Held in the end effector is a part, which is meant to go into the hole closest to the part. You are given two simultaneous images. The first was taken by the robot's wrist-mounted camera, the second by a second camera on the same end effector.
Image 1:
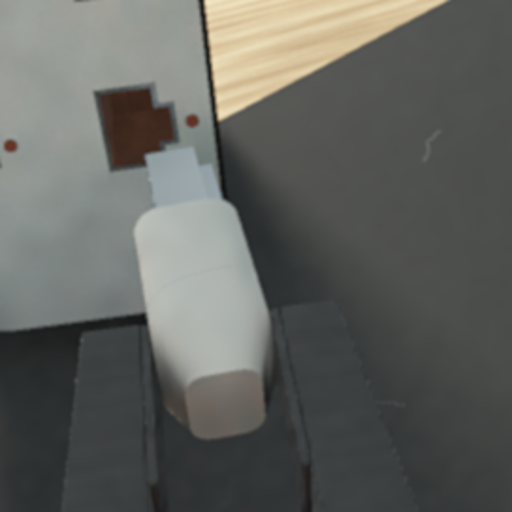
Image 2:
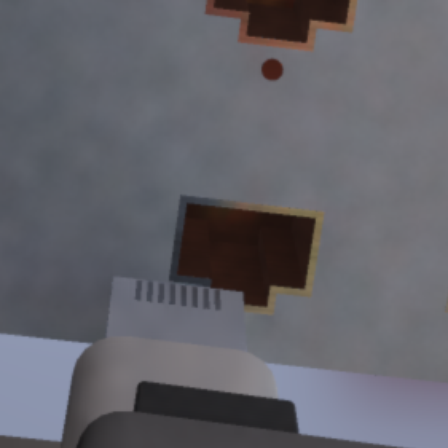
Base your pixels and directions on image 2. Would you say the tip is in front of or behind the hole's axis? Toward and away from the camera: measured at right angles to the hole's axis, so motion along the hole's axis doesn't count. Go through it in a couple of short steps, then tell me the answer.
Image 2: tip at (173, 315), hole at (246, 246)
Image 1: tip at (174, 184), hole at (131, 128)
Let g be the gap along the axis, d the offset away from image 2's camera, and s the offset to the right in image 2
s ≈ -7.0 mm
In image 2 it looks 5.2 mm out along the axis: 0.38 g + 0.92 d + 0.07 s = 5.2
In image 1 it looks 8.0 mm out along the axis: 0.52 g - 0.26 d - 0.81 s = 8.0
Solving: g = 6.3 mm, d = 3.6 mm
=> behind
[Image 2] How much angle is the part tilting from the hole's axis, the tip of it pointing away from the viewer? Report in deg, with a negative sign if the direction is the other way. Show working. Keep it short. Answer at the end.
If it were straight, the part would be seen about 25° from end-on
It's seen about 29° from end-on
Its rear end leans 29 - 25 = 4° away from the viewer, so its tip points toward the viewer
=> -4
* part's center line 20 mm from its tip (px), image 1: (195, 275)
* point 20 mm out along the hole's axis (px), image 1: (135, 212)
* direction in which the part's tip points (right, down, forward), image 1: [-0.15, -0.61, 0.78]
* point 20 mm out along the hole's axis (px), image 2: (259, 344)
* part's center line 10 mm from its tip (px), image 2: (171, 377)
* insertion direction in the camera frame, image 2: [-0.03, -0.18, 0.98]
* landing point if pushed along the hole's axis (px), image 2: (173, 287)
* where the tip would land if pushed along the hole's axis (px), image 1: (171, 160)
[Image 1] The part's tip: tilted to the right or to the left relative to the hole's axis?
left
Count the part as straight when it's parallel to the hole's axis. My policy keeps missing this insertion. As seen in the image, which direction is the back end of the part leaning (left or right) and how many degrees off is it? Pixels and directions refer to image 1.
Right, 4 degrees
